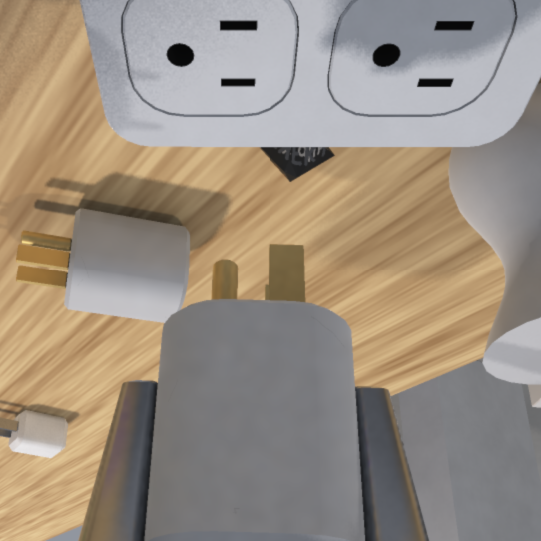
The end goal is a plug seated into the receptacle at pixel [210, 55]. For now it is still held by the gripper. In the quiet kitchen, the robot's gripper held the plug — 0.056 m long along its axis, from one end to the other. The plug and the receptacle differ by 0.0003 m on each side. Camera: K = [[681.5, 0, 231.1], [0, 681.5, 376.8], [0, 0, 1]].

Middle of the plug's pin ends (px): (256, 265)
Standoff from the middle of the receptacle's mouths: 36.8 mm
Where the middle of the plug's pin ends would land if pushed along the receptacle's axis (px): (254, 120)

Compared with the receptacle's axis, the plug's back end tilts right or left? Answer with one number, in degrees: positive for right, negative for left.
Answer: -1

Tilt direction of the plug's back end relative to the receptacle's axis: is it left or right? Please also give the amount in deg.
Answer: 1° left

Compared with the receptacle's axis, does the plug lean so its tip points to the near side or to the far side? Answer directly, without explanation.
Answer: Far side

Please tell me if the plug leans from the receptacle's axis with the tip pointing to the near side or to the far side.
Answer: Far side

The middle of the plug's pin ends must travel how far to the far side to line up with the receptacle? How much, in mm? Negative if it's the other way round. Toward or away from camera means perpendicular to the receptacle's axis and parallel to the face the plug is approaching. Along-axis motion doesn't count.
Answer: -16.3

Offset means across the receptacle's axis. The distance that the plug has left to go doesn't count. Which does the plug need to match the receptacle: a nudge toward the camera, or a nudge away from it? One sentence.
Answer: It needs a nudge toward the camera.
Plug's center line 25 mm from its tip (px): (255, 383)

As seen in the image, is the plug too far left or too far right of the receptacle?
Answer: Too far right

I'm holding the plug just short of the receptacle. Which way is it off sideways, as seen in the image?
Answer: Right.
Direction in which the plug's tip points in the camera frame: [0.03, -0.88, 0.47]
